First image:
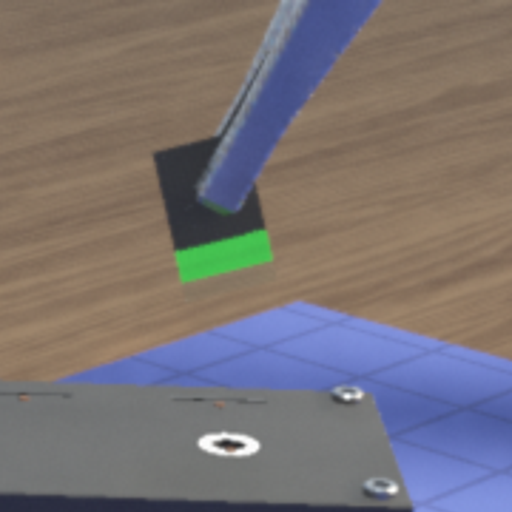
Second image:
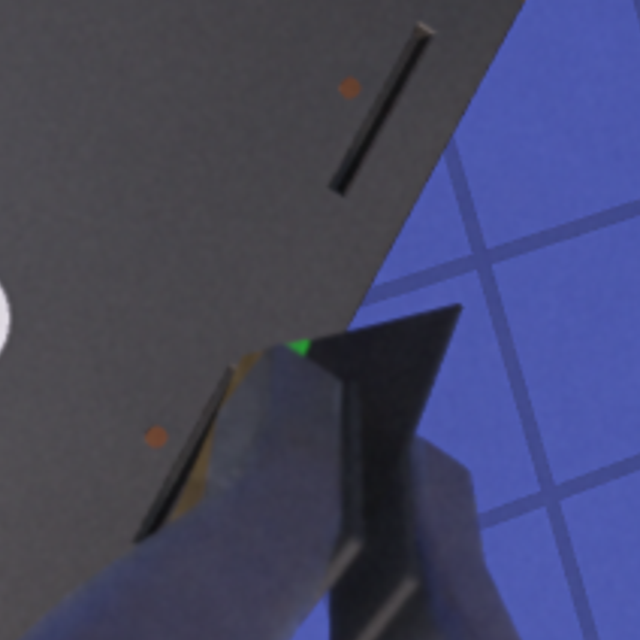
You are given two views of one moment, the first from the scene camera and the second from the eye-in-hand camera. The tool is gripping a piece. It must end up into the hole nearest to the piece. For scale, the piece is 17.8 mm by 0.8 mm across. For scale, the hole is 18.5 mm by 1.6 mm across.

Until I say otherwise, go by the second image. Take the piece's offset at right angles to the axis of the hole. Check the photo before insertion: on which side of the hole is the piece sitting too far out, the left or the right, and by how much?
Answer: The left, 4.4 mm

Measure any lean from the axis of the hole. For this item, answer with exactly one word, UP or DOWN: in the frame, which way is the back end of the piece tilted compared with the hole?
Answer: UP

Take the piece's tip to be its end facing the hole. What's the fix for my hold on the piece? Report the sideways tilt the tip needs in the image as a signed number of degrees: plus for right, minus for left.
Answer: 17°

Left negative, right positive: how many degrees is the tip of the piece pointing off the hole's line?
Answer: -17°

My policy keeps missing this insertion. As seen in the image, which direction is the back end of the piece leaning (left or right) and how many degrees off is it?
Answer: Right, 17 degrees

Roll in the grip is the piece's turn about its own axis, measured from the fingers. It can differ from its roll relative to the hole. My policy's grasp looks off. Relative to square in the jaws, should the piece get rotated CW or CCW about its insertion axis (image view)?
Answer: CW

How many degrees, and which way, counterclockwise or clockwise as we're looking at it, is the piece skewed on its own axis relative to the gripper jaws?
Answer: 7 degrees counterclockwise

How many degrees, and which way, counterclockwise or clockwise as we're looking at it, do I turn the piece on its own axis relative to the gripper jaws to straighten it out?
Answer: 7 degrees clockwise

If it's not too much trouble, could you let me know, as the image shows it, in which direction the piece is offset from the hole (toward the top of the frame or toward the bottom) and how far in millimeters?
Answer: Toward the top of the frame, 2.4 mm

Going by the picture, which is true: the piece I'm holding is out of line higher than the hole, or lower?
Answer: higher

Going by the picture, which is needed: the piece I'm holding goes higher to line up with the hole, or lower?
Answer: lower
